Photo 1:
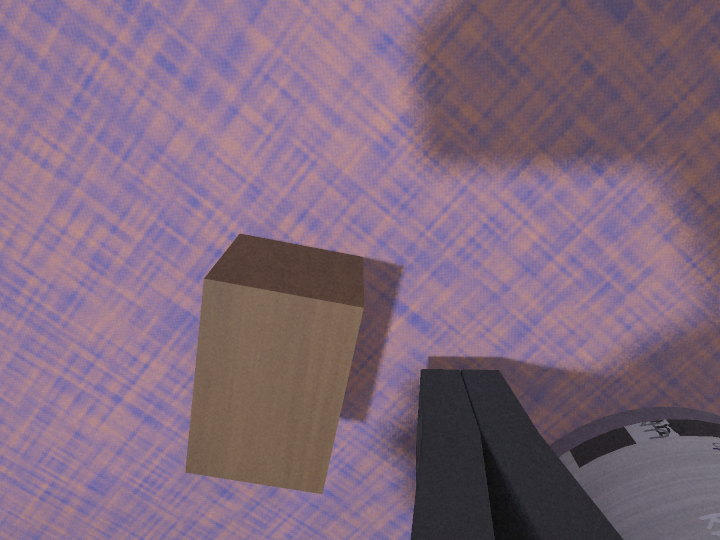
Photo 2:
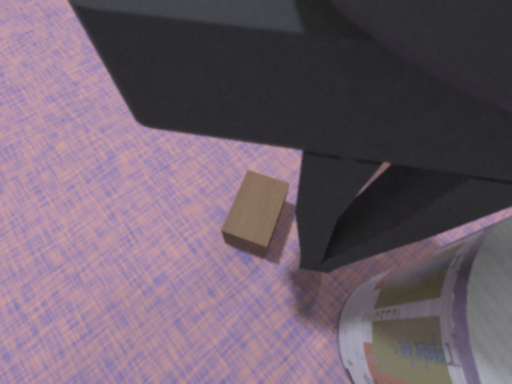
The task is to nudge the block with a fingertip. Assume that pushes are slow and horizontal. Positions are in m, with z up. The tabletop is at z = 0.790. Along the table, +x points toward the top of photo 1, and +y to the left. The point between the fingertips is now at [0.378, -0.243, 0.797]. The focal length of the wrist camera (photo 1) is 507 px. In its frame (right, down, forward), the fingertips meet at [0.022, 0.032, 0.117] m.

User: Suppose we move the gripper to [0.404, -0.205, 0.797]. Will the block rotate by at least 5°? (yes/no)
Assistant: yes

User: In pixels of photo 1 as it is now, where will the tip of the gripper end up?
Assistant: [285, 306]

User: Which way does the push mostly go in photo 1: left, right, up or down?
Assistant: left
